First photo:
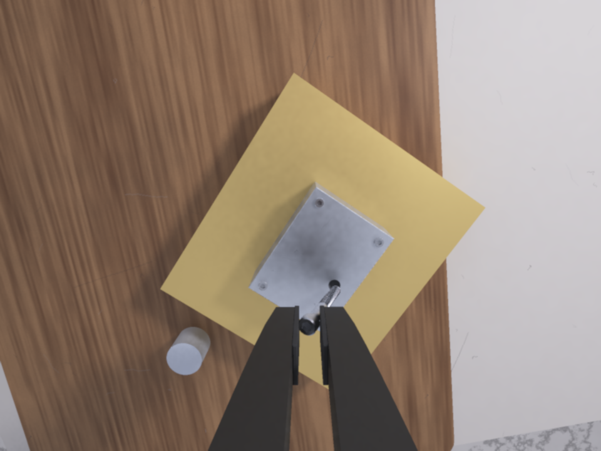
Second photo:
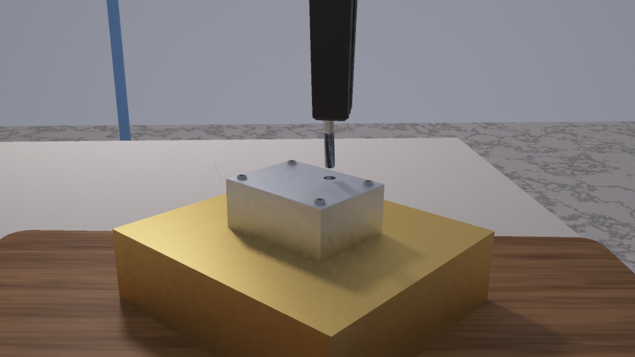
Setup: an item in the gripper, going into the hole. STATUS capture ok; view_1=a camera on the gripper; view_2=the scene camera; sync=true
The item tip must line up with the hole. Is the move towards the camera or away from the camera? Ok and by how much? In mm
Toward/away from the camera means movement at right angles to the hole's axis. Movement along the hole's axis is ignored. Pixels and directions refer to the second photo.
0.3 mm towards
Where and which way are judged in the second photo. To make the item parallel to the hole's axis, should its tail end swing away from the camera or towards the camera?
Away
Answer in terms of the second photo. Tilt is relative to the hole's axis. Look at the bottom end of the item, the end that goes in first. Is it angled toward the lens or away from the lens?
away
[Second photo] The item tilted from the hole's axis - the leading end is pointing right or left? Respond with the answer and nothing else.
Right
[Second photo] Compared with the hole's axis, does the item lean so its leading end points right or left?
Right
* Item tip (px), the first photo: (335, 290)
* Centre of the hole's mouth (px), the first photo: (334, 285)
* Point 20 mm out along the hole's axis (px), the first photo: (337, 302)
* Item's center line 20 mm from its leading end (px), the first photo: (322, 307)
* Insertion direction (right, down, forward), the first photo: [0.01, -0.21, 0.98]
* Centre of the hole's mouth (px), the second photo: (329, 177)
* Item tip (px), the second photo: (329, 165)
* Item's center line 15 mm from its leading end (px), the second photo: (329, 140)
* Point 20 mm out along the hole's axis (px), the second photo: (330, 138)
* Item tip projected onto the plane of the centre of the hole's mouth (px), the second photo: (329, 177)
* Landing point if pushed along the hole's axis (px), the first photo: (335, 285)
